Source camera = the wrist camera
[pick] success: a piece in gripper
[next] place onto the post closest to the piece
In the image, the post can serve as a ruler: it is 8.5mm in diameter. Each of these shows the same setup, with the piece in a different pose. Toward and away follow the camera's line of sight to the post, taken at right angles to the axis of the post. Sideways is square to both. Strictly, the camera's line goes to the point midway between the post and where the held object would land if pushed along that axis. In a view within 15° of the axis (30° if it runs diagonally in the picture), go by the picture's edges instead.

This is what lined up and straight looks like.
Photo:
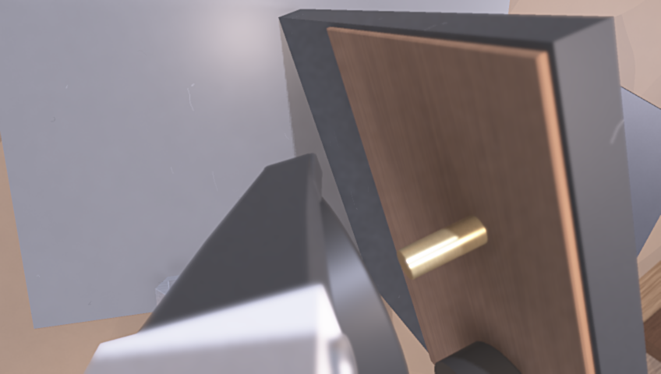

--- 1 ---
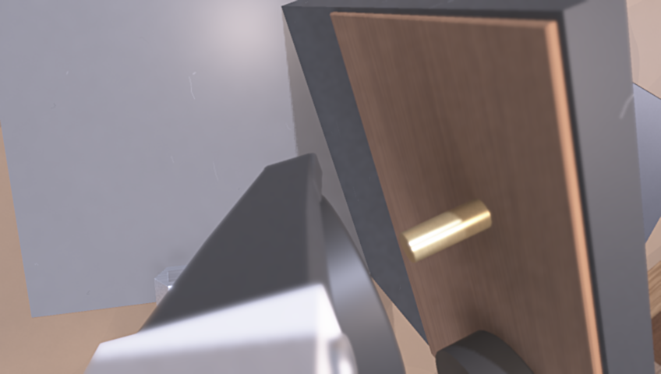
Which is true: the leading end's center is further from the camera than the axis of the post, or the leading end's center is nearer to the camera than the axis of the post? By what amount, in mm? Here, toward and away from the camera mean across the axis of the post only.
further, 3.4 mm
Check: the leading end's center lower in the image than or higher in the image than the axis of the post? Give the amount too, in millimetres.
lower, 4.0 mm
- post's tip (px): (407, 248)

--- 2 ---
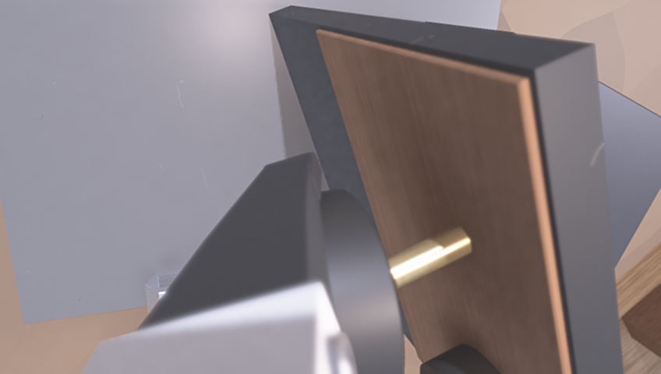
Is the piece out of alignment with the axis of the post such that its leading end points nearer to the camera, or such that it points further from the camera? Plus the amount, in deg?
further, 9°
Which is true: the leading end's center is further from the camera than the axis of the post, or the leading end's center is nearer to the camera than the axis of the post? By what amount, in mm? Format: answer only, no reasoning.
nearer, 1.5 mm
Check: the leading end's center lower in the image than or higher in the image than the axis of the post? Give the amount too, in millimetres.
lower, 1.3 mm
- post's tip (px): (389, 274)

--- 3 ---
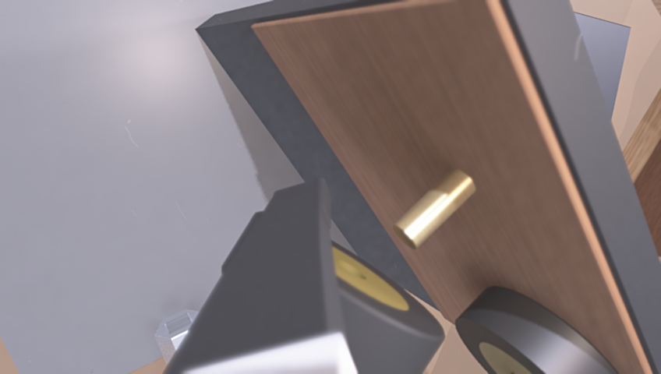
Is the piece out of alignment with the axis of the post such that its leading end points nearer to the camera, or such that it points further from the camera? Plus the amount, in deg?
nearer, 19°
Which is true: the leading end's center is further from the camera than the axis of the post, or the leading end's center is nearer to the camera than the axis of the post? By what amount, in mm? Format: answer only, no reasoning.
further, 0.8 mm
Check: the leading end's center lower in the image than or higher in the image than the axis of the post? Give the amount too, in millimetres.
higher, 3.5 mm
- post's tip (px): (404, 237)

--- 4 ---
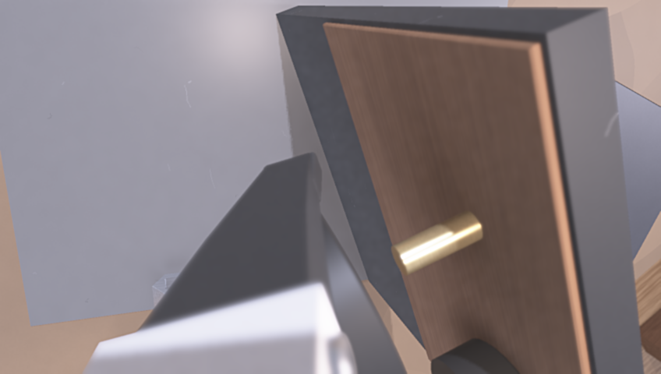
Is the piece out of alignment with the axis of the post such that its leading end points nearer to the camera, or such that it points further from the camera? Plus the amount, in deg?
nearer, 4°
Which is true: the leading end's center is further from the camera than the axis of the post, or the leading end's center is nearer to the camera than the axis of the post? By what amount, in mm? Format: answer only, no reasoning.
further, 0.7 mm
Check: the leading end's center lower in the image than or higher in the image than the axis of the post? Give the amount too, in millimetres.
lower, 1.1 mm
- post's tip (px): (399, 260)

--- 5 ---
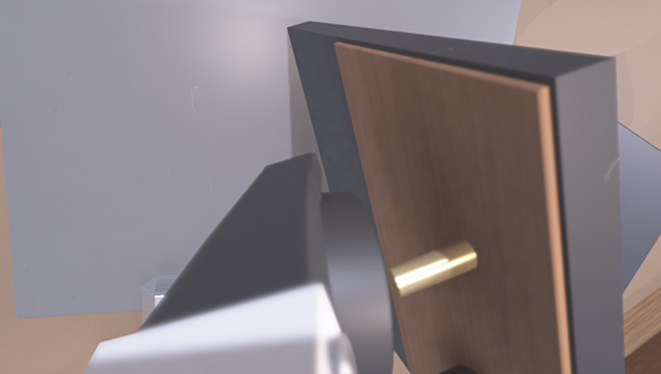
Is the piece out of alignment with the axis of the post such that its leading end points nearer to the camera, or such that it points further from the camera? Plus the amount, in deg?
further, 7°
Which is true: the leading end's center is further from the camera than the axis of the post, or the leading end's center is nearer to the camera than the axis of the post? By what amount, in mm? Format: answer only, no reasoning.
nearer, 0.3 mm
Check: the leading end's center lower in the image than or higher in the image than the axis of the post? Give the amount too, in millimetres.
lower, 0.2 mm
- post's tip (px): (393, 283)
